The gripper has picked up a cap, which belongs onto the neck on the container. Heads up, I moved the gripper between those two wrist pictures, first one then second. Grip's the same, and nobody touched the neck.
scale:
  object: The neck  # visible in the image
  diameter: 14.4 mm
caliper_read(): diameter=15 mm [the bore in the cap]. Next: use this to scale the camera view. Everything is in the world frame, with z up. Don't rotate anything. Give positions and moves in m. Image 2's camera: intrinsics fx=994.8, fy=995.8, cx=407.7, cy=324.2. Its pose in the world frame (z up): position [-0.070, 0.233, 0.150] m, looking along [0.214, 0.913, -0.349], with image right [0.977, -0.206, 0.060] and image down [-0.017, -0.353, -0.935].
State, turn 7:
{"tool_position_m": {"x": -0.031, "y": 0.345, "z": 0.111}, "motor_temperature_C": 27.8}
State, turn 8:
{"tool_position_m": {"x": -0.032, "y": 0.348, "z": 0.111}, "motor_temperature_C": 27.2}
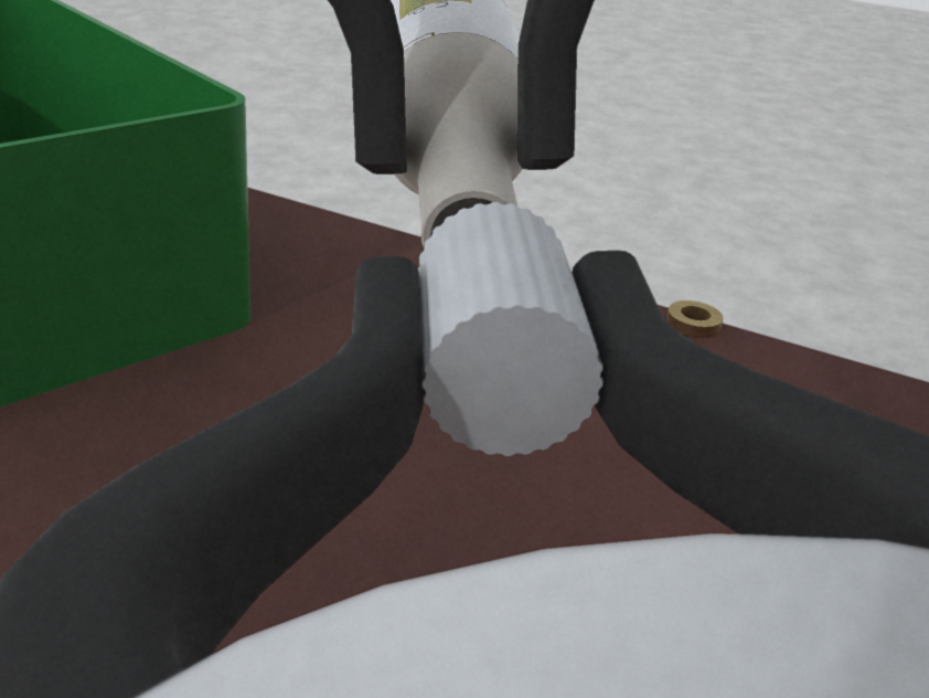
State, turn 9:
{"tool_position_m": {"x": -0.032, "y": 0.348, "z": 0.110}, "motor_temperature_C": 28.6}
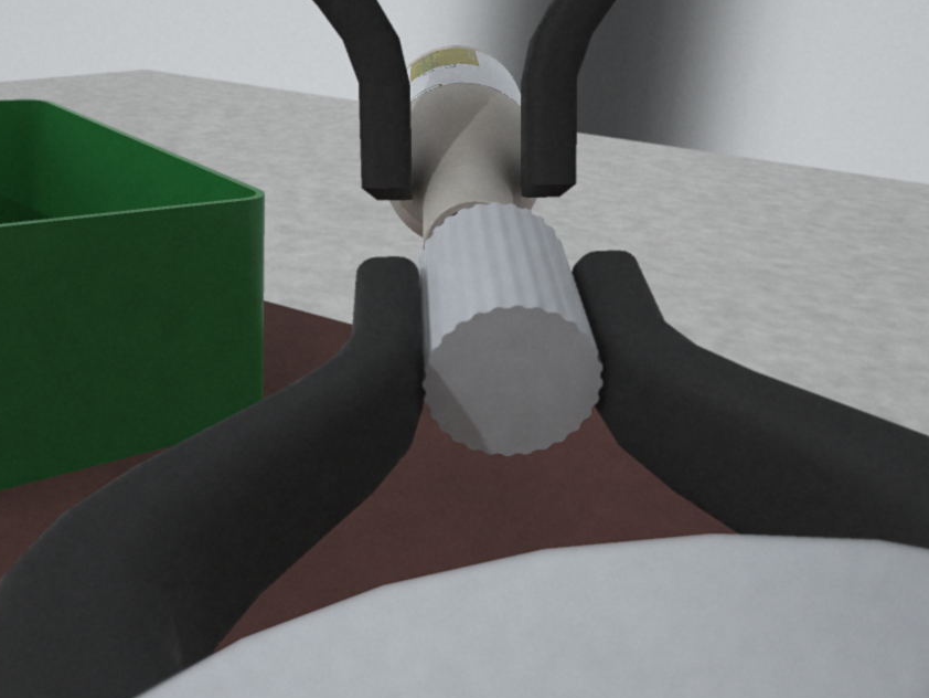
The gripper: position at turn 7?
{"x": -0.031, "y": 0.345, "z": 0.111}

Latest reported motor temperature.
28.6 C
